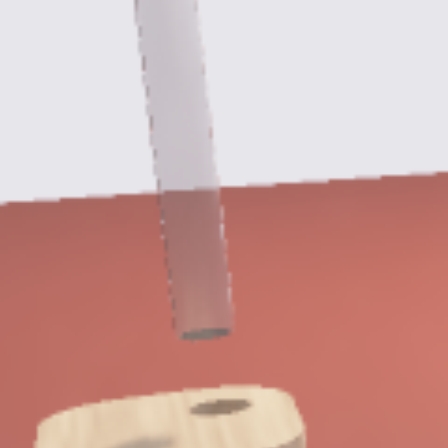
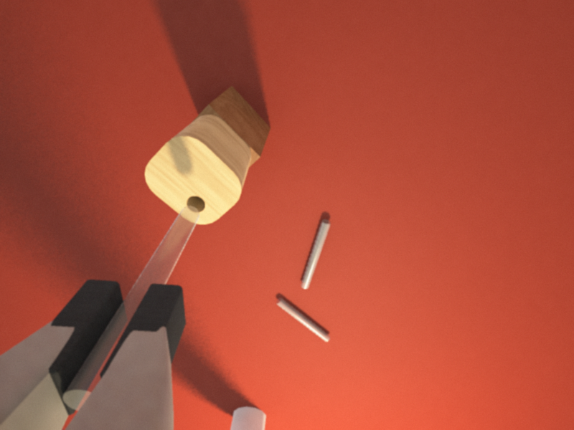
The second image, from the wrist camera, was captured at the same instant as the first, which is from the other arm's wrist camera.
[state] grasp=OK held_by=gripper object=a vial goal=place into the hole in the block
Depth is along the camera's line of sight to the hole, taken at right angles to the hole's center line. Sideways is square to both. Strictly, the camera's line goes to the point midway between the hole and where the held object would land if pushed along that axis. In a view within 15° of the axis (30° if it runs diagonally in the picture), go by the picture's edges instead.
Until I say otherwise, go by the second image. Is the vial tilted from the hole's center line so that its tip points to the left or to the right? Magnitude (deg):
0°
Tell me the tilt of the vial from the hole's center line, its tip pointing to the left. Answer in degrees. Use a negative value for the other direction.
0
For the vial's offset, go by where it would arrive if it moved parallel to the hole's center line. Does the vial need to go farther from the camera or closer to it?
Farther from the camera, by 0.9 mm.
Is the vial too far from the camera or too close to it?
Too close to the camera, by 0.9 mm.
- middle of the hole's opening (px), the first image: [220, 407]
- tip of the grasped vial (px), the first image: [205, 334]
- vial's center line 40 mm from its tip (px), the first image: [171, 47]
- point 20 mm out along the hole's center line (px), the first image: [203, 269]
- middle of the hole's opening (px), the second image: [195, 204]
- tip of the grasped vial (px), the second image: [190, 213]
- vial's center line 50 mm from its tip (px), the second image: [148, 287]
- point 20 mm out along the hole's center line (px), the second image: [184, 224]
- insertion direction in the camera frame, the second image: [-0.01, -0.48, 0.88]
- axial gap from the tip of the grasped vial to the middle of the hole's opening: 10.8 mm
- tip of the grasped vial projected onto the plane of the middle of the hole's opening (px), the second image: [196, 203]
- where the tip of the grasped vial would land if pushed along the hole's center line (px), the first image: [214, 408]
